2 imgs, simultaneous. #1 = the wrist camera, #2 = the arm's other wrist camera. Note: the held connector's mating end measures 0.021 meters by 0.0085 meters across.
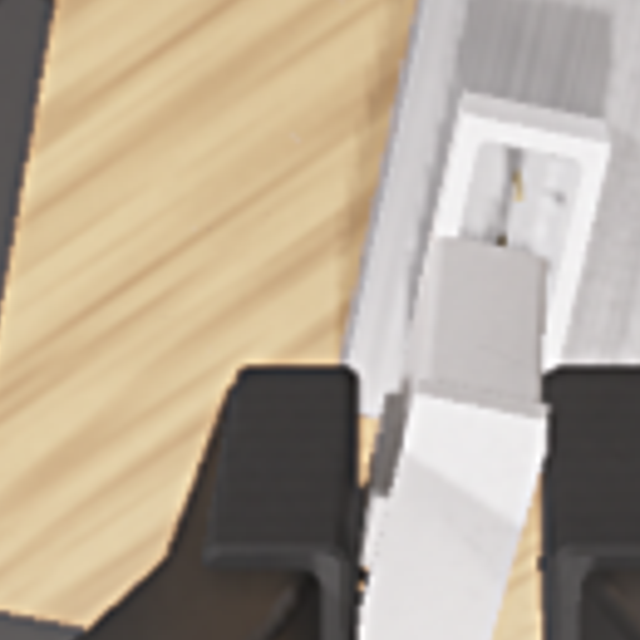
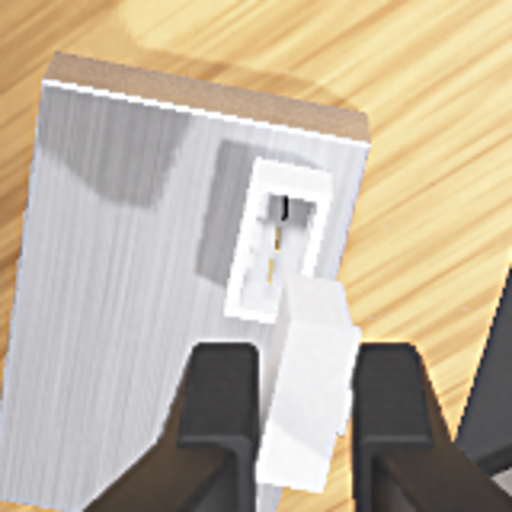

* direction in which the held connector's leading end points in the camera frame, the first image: [0.05, -0.47, 0.88]
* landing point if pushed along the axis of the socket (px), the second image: (300,260)
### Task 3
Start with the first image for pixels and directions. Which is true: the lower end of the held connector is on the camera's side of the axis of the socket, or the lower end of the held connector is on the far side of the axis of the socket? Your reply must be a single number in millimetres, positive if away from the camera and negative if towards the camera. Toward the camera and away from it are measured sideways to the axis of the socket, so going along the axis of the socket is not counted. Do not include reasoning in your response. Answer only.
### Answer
-1.0
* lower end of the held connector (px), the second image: (299,345)
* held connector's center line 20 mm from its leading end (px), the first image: (449,515)
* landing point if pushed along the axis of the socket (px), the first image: (460,260)
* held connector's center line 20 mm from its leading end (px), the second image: (305,396)
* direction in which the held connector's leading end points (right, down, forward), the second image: [-0.04, -0.27, 0.96]
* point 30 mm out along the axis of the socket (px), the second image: (273,355)
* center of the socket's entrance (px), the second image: (277,255)
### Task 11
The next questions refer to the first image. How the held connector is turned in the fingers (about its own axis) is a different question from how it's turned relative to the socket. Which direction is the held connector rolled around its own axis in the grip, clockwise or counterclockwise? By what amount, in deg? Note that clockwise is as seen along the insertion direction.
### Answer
clockwise, 12°
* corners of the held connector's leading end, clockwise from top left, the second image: (286,271), (344,282), (312,417), (255,406)
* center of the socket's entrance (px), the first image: (504,270)
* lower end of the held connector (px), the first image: (461,362)
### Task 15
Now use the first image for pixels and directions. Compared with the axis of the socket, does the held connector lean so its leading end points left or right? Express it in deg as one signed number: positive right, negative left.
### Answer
3
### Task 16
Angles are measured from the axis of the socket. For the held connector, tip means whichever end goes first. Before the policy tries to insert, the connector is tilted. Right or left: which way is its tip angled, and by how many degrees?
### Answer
Right, 3 degrees
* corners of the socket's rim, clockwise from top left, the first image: (478,137), (586,159), (529,399), (424,378)
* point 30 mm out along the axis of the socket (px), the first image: (512,392)
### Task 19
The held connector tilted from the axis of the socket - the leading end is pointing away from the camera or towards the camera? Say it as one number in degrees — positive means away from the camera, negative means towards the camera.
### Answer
-12
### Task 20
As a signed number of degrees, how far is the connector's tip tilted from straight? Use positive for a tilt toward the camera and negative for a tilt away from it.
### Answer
+12°
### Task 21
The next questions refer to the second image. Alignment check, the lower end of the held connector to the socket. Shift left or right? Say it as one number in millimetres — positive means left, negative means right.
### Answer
3.7
